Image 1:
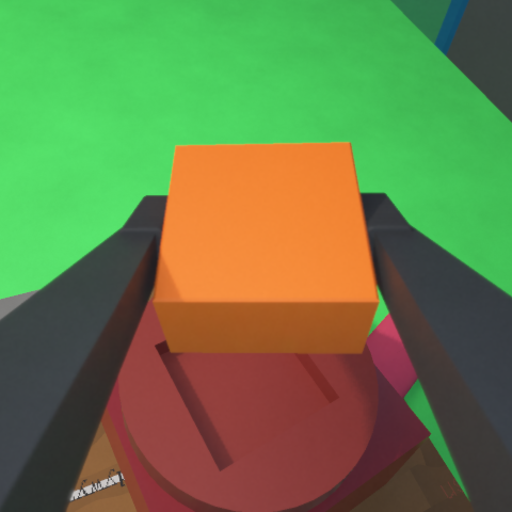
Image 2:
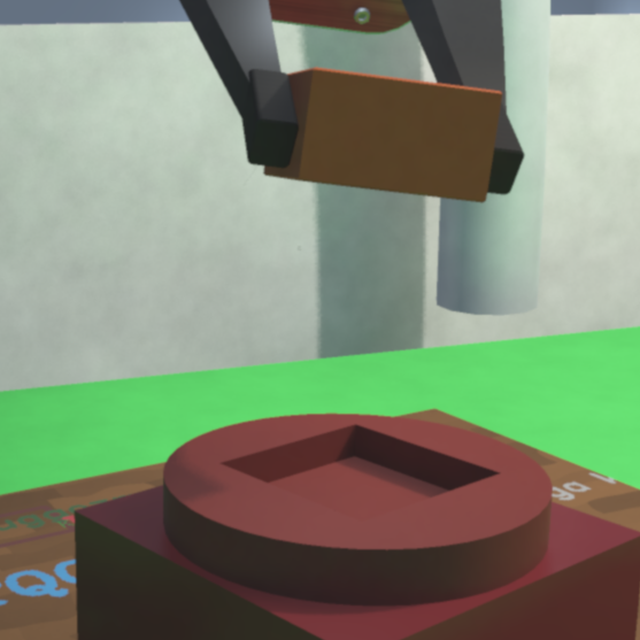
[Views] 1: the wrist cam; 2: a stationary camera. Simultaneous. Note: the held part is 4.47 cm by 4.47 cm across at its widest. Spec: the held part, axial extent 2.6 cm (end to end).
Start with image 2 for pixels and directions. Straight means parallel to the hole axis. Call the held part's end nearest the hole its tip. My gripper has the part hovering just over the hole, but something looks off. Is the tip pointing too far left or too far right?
Too far left.

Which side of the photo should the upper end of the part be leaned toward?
The left.

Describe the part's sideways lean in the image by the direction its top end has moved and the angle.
Right, 6°

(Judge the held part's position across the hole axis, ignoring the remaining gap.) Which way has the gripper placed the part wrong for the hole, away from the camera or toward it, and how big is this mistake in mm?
Away from the camera, 8 mm.

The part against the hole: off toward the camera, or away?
away

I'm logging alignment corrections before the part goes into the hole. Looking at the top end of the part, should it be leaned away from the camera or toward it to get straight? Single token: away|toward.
toward
